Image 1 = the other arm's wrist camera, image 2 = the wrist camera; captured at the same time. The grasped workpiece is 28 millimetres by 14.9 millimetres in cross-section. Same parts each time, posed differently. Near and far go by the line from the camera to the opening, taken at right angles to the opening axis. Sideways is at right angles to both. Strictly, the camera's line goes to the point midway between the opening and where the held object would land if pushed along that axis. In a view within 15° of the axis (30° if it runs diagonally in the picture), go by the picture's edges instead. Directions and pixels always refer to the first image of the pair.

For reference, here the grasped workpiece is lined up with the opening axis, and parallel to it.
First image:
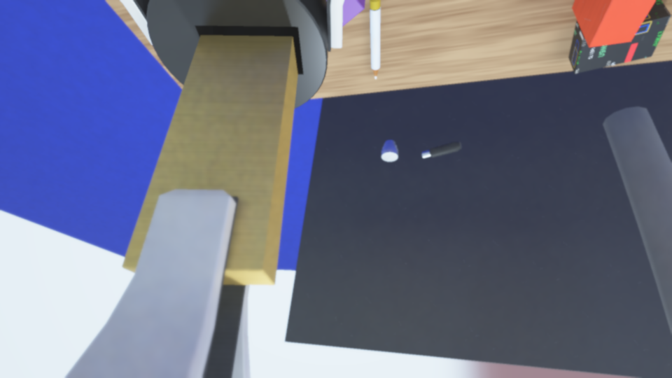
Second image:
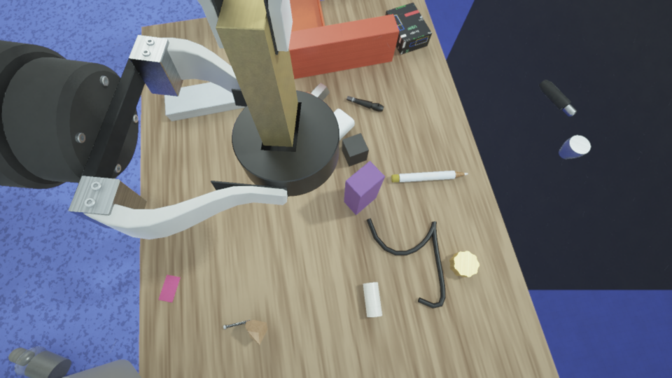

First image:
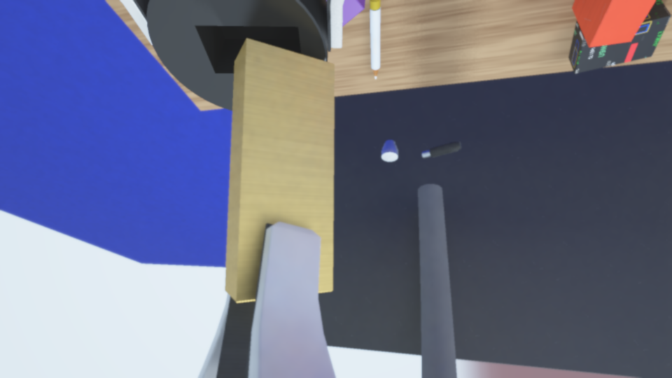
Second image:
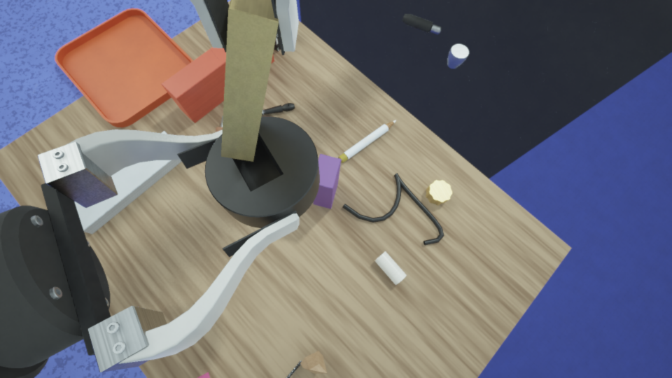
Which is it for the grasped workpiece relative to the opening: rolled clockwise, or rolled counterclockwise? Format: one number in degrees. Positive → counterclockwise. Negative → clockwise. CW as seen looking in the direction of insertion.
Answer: -30
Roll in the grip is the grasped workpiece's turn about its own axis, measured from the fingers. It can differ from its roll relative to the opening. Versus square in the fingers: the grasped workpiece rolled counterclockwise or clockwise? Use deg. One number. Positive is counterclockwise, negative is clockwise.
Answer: 6
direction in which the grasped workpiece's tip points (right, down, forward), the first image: [0.01, -0.99, 0.10]

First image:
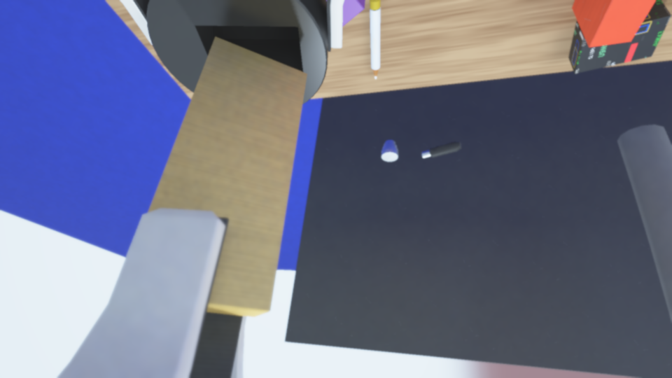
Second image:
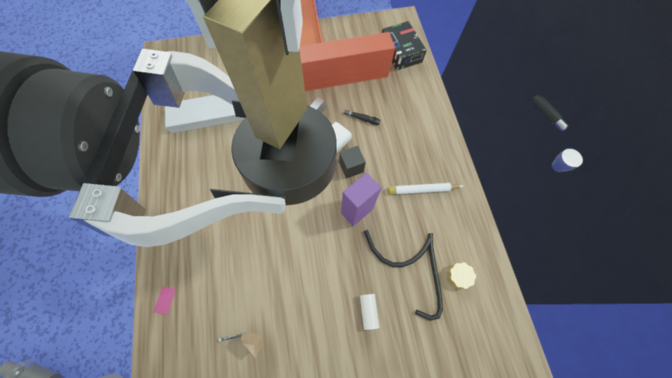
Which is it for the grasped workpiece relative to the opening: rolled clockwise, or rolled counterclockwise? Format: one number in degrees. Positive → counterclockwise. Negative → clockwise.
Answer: -25
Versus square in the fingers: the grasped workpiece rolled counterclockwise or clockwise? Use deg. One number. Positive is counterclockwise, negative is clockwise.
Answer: -25
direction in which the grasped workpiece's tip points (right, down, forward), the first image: [0.07, -0.88, 0.47]
